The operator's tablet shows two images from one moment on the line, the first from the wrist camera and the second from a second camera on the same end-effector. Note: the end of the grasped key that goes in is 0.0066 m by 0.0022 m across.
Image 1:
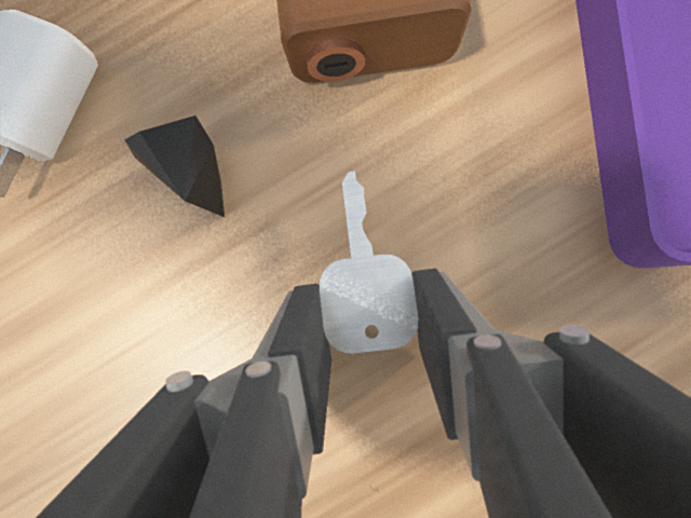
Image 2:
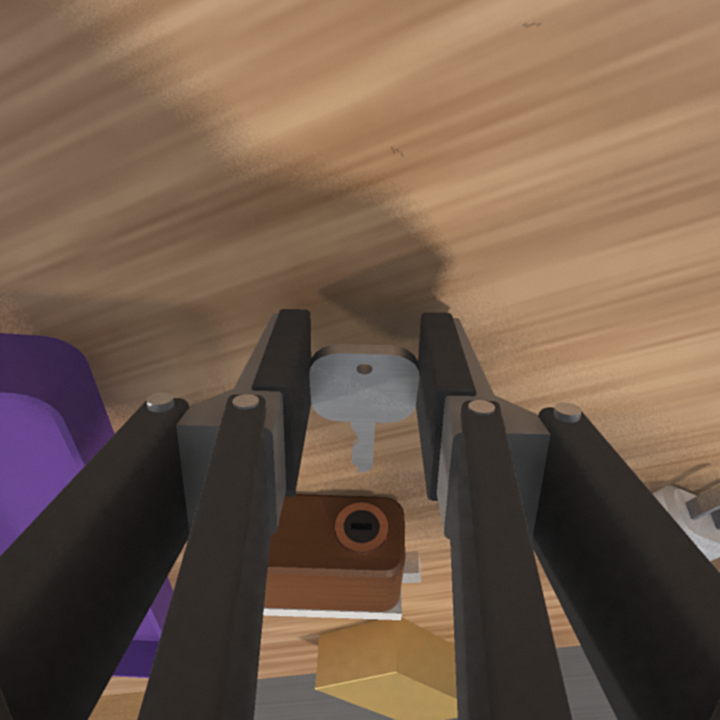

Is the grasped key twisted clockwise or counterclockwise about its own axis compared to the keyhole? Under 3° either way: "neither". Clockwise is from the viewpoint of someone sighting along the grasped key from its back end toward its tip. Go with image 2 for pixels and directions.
neither

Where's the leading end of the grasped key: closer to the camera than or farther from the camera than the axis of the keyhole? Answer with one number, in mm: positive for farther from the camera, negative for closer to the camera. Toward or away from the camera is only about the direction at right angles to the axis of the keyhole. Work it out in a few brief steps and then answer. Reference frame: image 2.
Image 2: tip at [361, 469], keyhole at [361, 526]
Image 1: tip at [351, 172], keyhole at [336, 65]
Let g be the gap along the axis, d the offset away from image 2's camera, and s the offset to the right in image 2
s ≈ -0.5 mm
In image 2 it looks 16.7 mm out along the axis: 0.46 g + 0.89 d = 16.7
In image 1 it looks 30.1 mm out along the axis: 0.85 g + 0.52 d + 0.01 s = 30.1
Solving: g = 35.0 mm, d = 0.7 mm
=> +0.7

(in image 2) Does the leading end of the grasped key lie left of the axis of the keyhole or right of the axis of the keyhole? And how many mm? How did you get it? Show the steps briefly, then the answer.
Tip at [361, 469], keyhole at [361, 526]
Gap along the axis ≈ 35.0 mm
Pushed straight in, it lands at [360, 524]
Its miss has a component of 1.5 px left
Scale that way ≈ 2.9 px/mm
Offset = 1.5 / 2.9 = 0.5 mm
=> 0.5 mm left
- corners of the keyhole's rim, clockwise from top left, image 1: [324, 64], [347, 61], [348, 66], [325, 69]
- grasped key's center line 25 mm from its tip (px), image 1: [362, 253]
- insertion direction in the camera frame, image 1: [-0.12, -0.99, 0.12]
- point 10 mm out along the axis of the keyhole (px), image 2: [362, 511]
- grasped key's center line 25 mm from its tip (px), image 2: [362, 420]
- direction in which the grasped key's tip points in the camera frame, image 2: [-0.01, 0.67, 0.74]
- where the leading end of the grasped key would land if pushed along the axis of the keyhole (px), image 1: [338, 66]
